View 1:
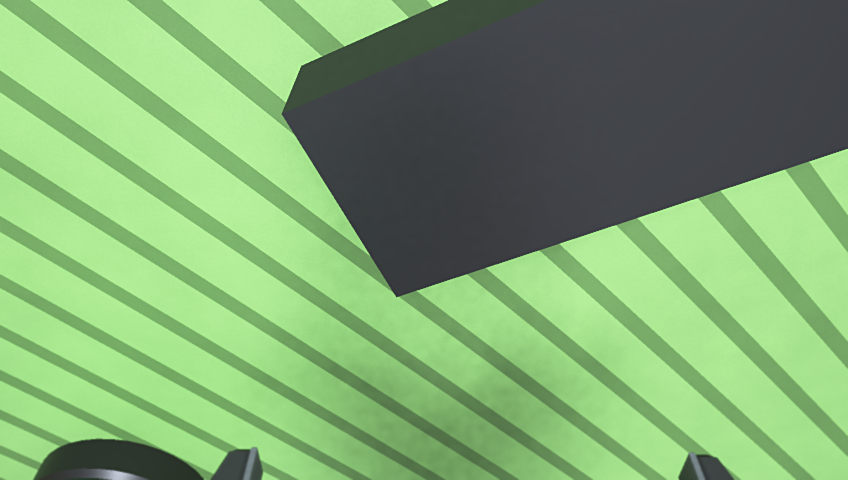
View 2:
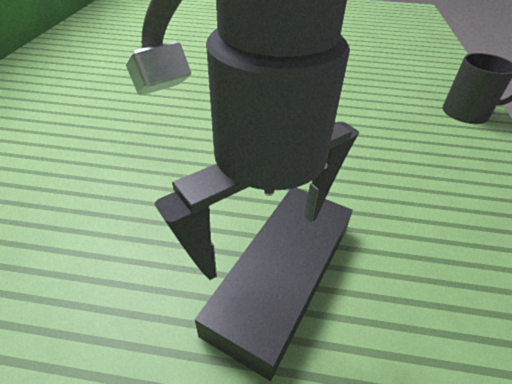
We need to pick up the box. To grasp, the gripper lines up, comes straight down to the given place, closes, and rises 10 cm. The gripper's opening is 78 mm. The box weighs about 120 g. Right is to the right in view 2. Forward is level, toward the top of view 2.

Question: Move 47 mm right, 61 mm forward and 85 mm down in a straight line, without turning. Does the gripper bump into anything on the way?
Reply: No
